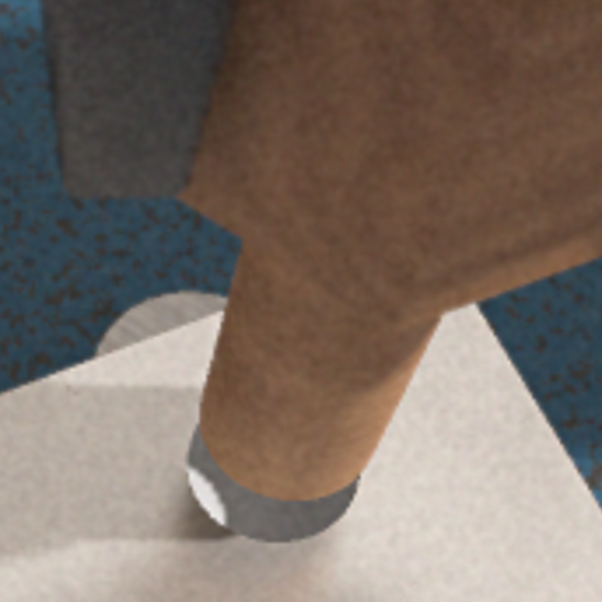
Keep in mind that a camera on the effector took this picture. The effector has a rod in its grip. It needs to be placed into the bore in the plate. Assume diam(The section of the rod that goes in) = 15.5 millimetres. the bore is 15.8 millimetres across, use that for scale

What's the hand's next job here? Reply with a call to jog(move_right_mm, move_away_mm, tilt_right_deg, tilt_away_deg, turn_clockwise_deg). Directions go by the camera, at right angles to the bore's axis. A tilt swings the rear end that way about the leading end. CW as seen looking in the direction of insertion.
jog(0.0, 0.0, -1, -1, 0)
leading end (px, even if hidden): (284, 431)
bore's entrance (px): (273, 463)
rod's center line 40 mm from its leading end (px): (402, 119)
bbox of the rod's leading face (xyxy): [218, 373, 350, 490]
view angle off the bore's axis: 29°
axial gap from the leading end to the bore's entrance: 6.1 mm
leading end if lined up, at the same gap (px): (284, 430)
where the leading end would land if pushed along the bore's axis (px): (273, 464)
